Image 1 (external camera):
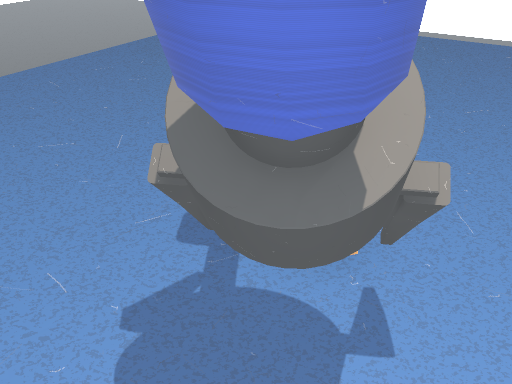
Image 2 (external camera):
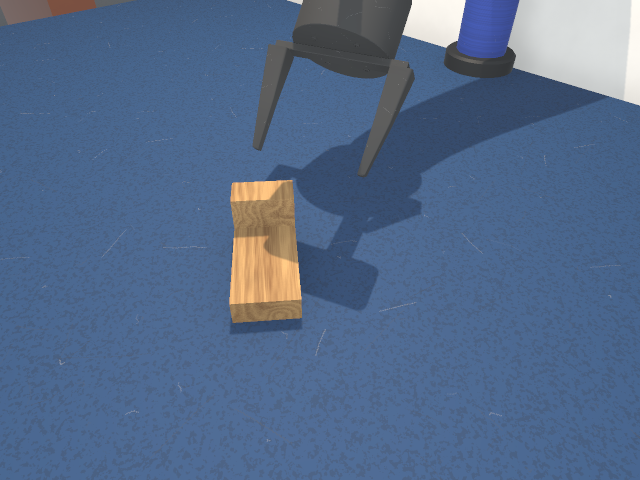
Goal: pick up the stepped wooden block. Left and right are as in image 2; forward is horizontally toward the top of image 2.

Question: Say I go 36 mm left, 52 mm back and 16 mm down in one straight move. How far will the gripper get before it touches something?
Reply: All the way
